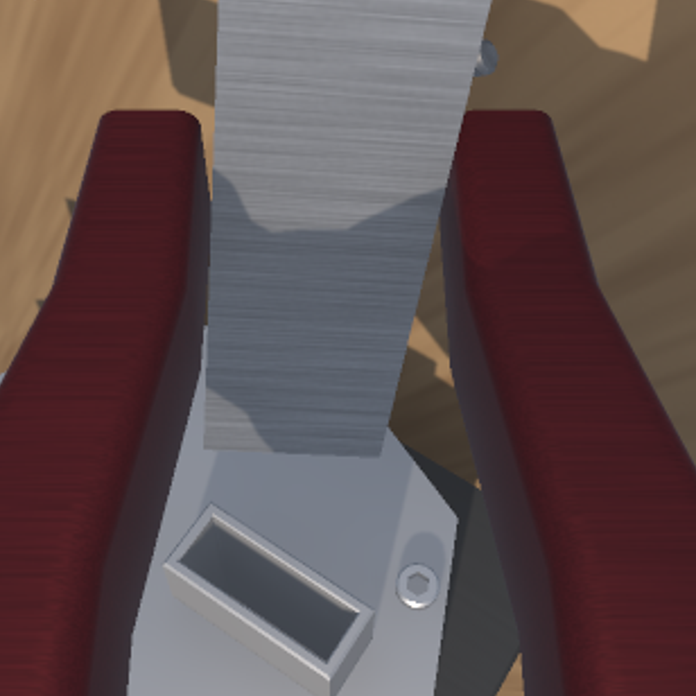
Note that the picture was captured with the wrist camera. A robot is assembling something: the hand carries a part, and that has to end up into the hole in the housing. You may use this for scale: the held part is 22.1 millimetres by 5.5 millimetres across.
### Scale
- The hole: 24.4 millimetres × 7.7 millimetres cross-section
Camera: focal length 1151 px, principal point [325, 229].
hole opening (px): [267, 585]
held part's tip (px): [292, 436]
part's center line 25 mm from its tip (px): [309, 313]
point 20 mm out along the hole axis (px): [260, 531]
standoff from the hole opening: 21.3 mm
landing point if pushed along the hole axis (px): [295, 501]
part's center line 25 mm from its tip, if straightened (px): [286, 336]

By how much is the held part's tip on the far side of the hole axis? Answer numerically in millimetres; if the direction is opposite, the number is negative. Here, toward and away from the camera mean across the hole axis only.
11.6

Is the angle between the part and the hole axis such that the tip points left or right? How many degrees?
6° left

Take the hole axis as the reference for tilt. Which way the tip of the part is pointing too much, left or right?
It points too much to the left.

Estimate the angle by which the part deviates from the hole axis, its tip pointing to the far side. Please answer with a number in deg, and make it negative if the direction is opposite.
-7

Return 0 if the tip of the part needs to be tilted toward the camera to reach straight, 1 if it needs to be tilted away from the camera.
1

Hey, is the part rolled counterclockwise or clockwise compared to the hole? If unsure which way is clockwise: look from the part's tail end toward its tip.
counterclockwise

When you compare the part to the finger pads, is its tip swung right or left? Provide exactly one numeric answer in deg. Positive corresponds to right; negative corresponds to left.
-5
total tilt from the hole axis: 9°
